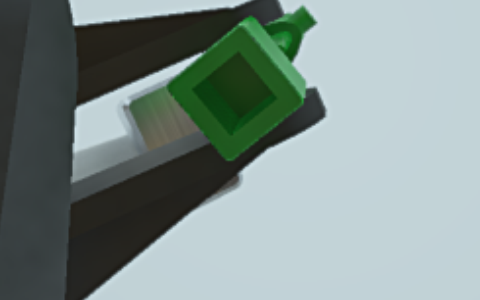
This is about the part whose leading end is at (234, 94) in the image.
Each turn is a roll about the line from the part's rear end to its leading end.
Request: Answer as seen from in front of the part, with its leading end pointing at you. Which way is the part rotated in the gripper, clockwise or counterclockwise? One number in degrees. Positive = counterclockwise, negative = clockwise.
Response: 16

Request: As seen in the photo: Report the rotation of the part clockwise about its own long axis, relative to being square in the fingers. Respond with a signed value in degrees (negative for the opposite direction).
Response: -16

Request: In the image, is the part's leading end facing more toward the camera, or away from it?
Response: toward
